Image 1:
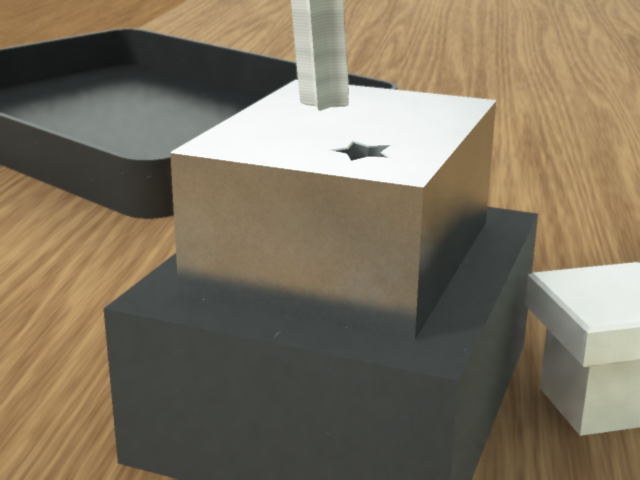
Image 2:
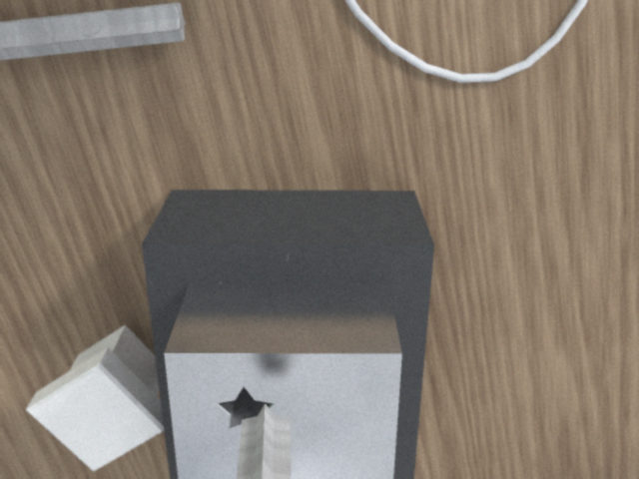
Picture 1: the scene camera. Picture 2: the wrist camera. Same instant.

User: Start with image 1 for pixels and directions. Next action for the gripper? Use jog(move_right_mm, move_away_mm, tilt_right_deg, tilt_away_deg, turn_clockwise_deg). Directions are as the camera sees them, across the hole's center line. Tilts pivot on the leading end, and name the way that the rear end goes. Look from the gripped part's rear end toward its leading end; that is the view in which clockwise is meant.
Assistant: jog(8.1, 3.5, 5, 4, 2)
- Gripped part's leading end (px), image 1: [327, 103]
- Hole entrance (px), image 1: [362, 150]
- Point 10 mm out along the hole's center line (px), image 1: [363, 107]
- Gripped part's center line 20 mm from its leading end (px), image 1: [320, 13]
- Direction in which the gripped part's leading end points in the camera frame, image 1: [0.07, 0.88, 0.46]
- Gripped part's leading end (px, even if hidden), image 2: [266, 423]
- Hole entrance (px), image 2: [245, 411]
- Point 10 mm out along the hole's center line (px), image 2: [241, 438]
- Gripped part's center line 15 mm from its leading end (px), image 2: [264, 464]
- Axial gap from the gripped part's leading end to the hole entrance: 11.8 mm
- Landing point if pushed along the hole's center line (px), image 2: [269, 392]
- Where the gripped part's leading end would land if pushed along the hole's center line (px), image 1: [326, 154]

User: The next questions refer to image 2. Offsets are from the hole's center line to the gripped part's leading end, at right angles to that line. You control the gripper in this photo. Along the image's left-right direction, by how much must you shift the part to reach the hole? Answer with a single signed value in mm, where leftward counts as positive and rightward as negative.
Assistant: +5.6 mm
